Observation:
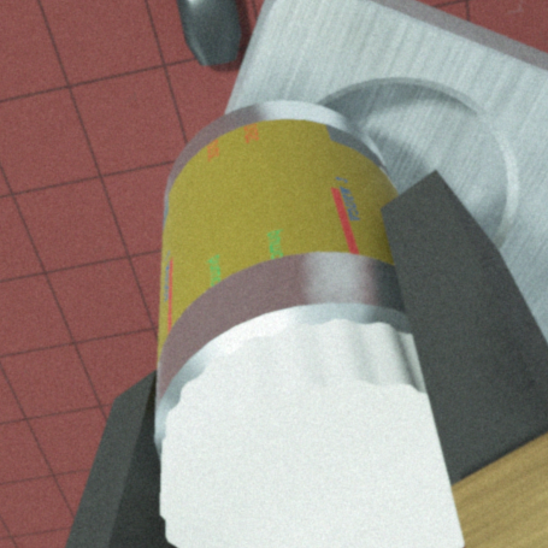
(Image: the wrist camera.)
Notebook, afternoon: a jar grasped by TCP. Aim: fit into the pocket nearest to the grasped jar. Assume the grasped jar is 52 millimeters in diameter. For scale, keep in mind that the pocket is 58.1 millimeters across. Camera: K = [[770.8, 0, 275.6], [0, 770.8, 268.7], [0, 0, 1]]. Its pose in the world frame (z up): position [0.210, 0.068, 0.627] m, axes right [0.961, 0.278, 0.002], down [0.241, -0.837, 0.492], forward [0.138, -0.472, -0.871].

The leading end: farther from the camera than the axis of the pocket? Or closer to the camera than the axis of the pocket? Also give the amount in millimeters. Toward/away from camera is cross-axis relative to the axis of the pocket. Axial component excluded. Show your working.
Leading end at (277, 201), pocket at (388, 204)
Gap along the axis ≈ 6.0 mm
Pushed straight in, it lands at (277, 191)
Its miss has a component of 31.5 px closer to the camera
Scale that way ≈ 3.8 px/mm
Offset = 31.5 / 3.8 = 8.3 mm
So: 8.3 mm closer

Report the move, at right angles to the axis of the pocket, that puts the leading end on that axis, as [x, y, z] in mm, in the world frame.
[26.7, 4.1, 0.0]

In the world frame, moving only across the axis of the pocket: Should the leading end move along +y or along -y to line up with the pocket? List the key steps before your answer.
Move right ≈ 25.7 mm, along [0.89, 0.45, 0.00]
Move farther from the camera ≈ 8.3 mm, along [0.45, -0.89, 0.00]
y: 25.7 × 0.45 + 8.3 × -0.89 = 4.2 mm
So: +y

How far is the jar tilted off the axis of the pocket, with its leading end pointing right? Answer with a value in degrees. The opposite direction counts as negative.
-4

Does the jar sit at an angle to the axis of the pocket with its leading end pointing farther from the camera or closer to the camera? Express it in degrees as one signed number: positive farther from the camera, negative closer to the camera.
-8

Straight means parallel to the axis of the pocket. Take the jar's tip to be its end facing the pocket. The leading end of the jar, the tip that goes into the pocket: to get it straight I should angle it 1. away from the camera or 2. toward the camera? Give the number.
1

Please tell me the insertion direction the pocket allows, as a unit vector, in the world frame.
[0.00, 0.00, -1.00]
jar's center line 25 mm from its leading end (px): (289, 264)
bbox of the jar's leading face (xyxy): [174, 105, 379, 283]
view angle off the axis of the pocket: 26 degrees
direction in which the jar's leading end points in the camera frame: [-0.09, -0.59, 0.80]
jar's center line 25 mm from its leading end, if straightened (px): (278, 253)
